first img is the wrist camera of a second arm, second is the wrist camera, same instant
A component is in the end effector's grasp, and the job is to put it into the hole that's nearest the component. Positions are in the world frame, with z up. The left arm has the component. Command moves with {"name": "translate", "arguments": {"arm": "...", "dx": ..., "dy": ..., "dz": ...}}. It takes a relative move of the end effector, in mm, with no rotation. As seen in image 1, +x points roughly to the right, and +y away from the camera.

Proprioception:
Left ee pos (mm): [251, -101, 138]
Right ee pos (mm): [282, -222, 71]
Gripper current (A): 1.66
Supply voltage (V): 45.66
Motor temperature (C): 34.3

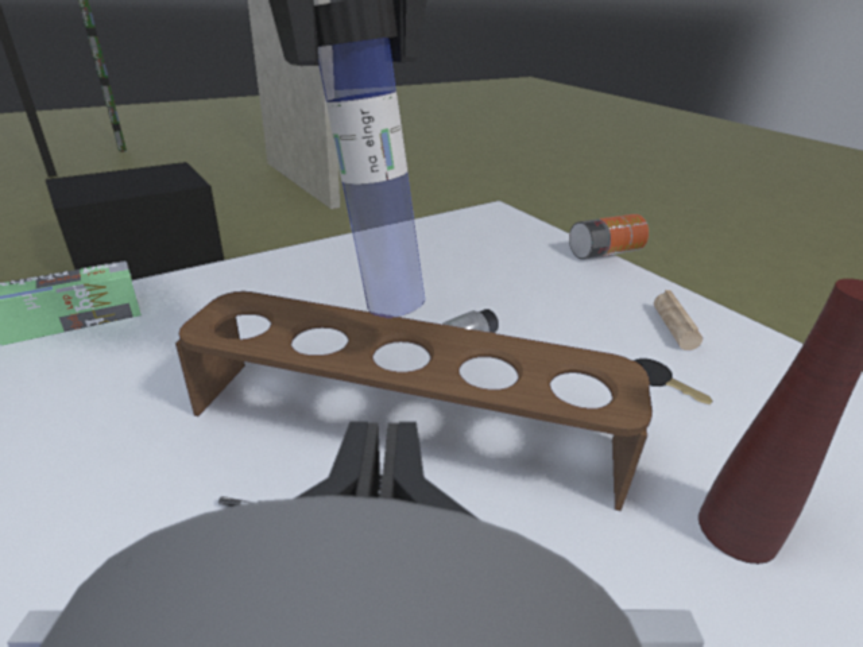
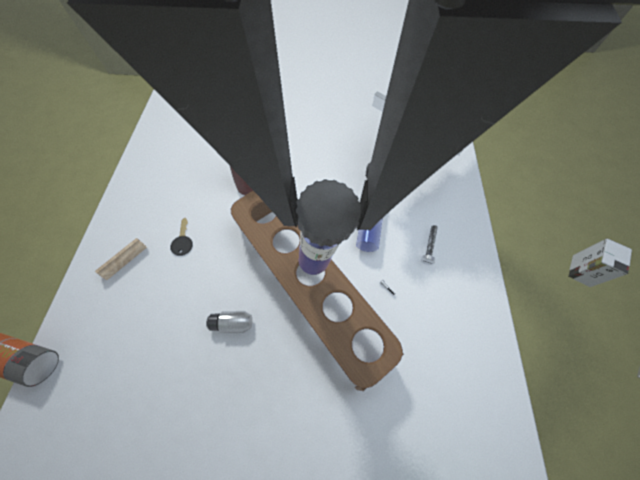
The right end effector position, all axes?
[282, -222, 71]

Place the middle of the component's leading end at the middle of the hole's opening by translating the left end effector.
{"name": "translate", "arguments": {"arm": "left", "dx": 2, "dy": 2, "dz": -27}}

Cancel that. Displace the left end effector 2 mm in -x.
{"name": "translate", "arguments": {"arm": "left", "dx": -2, "dy": 0, "dz": 0}}

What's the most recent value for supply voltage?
45.66 V
